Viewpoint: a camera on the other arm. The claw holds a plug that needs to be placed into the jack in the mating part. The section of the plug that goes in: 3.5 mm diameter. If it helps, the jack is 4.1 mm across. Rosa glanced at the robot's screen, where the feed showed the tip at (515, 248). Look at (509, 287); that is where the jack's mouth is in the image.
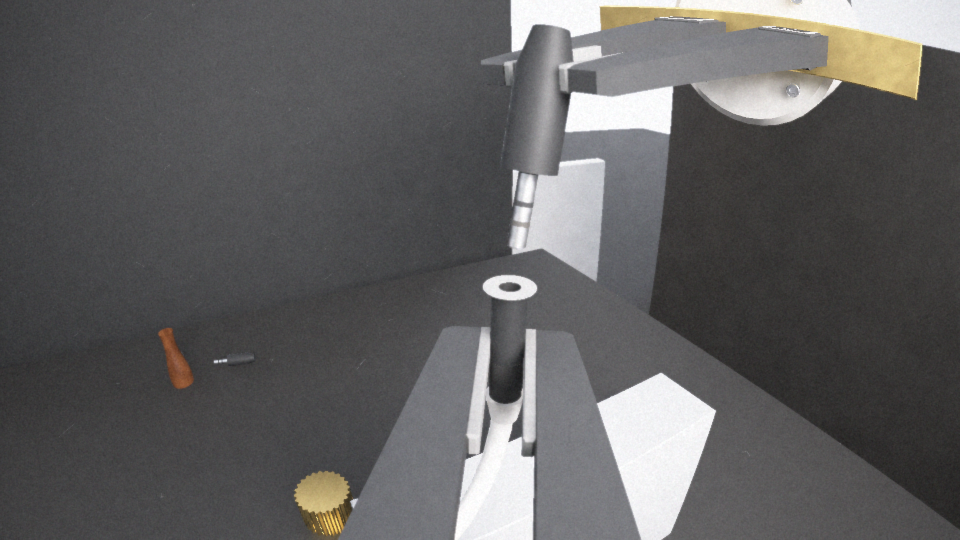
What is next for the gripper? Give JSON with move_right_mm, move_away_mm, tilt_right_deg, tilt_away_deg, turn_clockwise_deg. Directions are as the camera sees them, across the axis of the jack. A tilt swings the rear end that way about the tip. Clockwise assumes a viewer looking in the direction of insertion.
{"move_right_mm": -0.8, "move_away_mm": -3.6, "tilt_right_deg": -7, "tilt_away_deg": -8, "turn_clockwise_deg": 0}
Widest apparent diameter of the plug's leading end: 14 px
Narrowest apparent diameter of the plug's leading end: 3 px
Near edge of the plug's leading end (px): (515, 249)
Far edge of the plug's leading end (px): (515, 246)
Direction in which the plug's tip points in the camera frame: [-0.14, 0.94, 0.32]
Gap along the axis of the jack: 6.0 mm
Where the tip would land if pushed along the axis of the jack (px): (514, 278)
